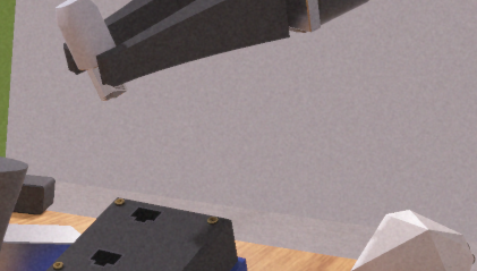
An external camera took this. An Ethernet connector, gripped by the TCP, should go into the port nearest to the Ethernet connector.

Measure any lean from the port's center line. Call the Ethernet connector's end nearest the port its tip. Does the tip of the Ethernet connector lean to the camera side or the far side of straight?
It leans to the camera side, by 13°.

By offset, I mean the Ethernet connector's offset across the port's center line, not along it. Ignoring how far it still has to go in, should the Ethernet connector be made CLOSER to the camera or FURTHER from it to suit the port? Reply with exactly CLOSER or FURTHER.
CLOSER

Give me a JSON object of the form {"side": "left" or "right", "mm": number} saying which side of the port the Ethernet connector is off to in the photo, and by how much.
{"side": "left", "mm": 2.1}

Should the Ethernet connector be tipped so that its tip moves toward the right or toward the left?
Its tip should move toward the left.
